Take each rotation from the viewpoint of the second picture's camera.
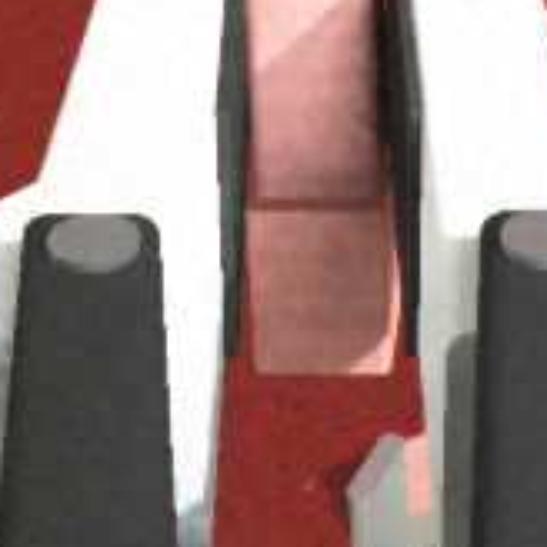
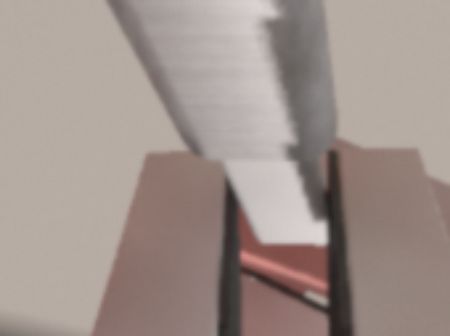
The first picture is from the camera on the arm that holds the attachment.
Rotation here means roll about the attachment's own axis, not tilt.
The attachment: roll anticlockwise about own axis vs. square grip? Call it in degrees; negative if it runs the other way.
7

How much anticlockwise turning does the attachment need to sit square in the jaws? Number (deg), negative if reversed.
-7
